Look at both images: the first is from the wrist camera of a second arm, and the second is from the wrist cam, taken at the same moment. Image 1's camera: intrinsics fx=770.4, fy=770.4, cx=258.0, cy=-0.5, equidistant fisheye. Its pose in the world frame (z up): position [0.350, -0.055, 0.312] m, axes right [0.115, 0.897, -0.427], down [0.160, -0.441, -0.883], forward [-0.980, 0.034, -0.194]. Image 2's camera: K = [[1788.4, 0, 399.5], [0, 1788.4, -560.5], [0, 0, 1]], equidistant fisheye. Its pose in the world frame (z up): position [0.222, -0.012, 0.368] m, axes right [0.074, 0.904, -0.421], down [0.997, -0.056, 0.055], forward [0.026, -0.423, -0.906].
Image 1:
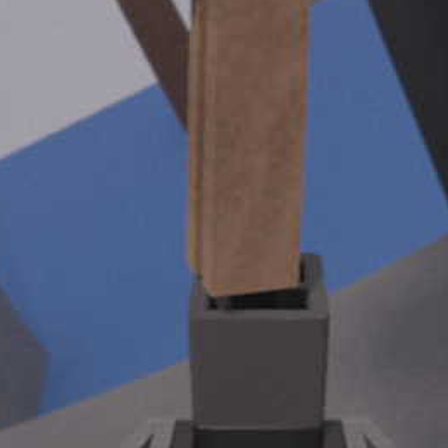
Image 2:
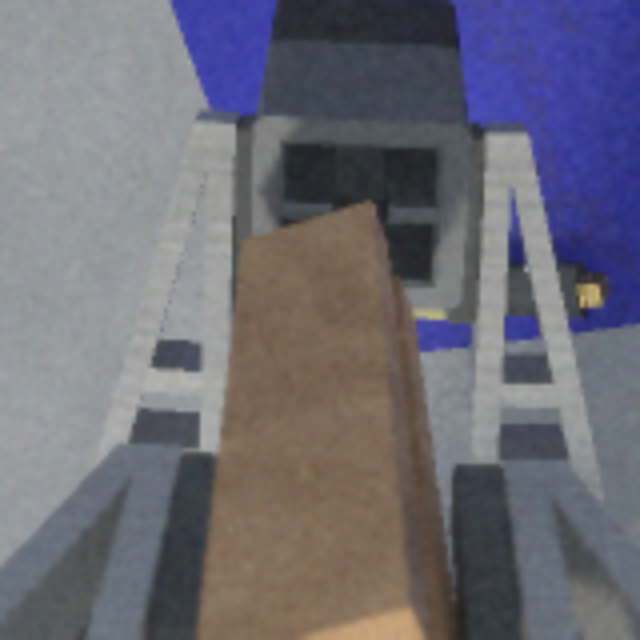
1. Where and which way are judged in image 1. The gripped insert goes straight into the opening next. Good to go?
No. Swing the gripped insert's back end 6° to the near side, pivoting on its tip. Twist it 21° clockwise, as seen from its back end. Shift the gripped insert 1.9 mm right and 3.4 mm to the far side. Then guide it straight in.

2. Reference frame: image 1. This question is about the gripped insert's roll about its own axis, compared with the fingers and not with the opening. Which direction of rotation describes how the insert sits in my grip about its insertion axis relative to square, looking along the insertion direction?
Counterclockwise

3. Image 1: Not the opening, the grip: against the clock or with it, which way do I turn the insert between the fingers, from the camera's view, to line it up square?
with
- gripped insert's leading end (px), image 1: (240, 274)
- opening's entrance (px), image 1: (258, 283)
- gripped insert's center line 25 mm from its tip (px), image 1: (247, 35)
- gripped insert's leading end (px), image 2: (328, 278)
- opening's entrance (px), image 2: (359, 216)
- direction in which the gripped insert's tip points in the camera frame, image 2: [-0.04, 0.08, 1.00]
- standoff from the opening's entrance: 3.1 mm
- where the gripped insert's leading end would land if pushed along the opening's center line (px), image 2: (330, 257)
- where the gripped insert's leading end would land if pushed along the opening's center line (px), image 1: (240, 299)

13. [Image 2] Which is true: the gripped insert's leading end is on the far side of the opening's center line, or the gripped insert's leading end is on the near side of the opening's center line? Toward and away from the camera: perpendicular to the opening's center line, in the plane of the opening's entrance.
far side

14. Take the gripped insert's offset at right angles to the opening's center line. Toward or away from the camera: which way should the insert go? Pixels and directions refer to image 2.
Toward the camera

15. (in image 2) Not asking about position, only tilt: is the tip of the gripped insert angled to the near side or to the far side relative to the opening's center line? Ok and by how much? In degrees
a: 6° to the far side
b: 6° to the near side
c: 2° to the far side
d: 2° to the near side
a
